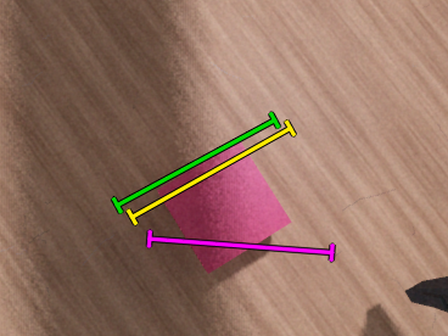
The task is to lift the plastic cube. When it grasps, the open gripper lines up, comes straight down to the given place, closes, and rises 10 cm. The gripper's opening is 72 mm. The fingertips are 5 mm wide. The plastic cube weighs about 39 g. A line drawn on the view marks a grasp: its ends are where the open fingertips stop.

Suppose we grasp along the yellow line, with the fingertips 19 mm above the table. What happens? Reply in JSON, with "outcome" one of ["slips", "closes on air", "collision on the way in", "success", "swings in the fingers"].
{"outcome": "success"}
